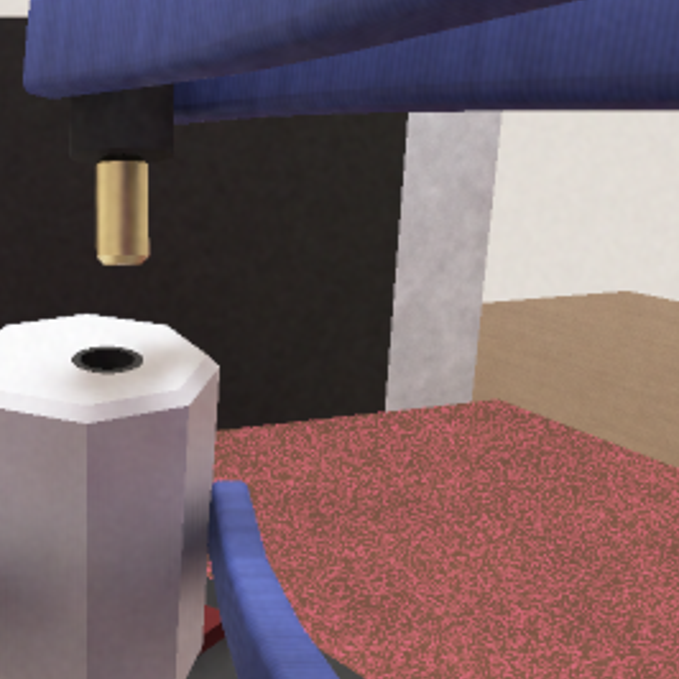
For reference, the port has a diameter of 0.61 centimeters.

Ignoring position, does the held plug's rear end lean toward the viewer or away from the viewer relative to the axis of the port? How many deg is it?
away, 20 degrees
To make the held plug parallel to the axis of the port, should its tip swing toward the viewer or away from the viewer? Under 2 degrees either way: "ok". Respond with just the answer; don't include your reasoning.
away
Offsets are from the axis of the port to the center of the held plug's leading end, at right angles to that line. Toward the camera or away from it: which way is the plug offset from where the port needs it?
Toward
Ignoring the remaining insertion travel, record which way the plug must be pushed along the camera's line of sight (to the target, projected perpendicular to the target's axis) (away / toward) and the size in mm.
Away, 1.7 mm
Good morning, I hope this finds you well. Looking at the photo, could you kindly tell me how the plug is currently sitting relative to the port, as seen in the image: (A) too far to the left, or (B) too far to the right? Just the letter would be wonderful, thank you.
B
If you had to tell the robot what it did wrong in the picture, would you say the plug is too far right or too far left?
I'd say it's too far right.
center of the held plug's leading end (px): x=122, y=264
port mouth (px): x=107, y=359
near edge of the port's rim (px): x=107, y=370
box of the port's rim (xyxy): [80, 349, 134, 370]
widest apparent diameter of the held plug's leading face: 36 px
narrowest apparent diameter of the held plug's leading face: 2 px
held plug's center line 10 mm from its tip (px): x=121, y=166
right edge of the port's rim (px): x=134, y=359
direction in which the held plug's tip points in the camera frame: [0.01, 0.99, 0.13]
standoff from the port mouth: 11.4 mm
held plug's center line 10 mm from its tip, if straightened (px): x=124, y=167
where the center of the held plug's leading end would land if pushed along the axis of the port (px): x=121, y=365
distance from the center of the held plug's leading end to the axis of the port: 2.3 mm
